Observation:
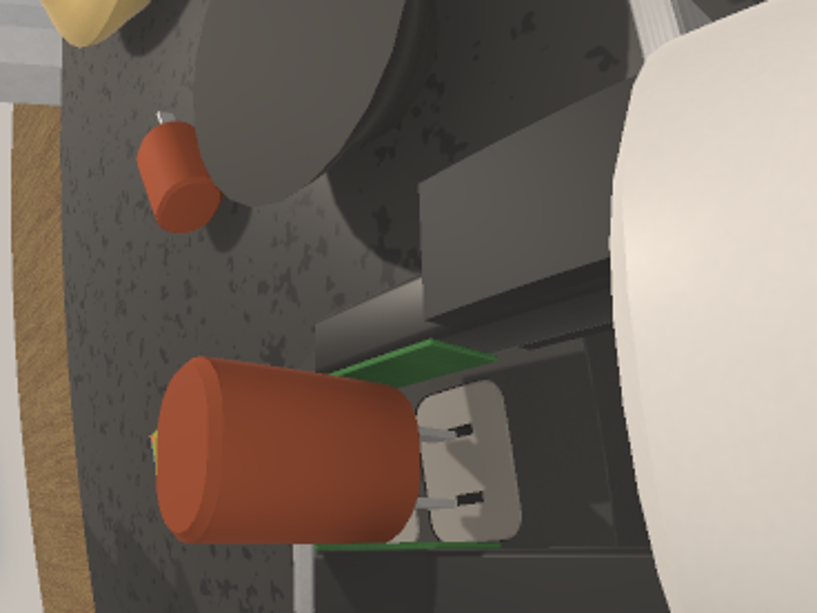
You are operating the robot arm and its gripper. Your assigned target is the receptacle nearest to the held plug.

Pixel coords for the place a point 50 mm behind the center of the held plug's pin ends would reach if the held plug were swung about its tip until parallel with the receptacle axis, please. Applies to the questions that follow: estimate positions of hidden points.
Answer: [203, 498]
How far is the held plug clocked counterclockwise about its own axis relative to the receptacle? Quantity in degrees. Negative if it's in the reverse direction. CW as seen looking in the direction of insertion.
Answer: -3
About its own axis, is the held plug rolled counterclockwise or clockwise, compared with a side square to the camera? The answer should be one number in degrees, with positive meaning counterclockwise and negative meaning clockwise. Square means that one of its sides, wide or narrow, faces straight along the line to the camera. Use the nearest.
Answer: 9
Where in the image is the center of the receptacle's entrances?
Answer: [464, 465]
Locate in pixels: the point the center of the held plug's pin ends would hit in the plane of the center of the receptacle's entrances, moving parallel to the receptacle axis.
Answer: [454, 470]
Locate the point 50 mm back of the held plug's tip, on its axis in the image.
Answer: [197, 450]
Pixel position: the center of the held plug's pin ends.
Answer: [446, 471]
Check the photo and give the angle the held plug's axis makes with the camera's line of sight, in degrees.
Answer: 47°
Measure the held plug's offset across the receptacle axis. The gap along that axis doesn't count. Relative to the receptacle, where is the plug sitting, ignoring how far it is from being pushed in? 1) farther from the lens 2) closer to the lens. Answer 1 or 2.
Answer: 1
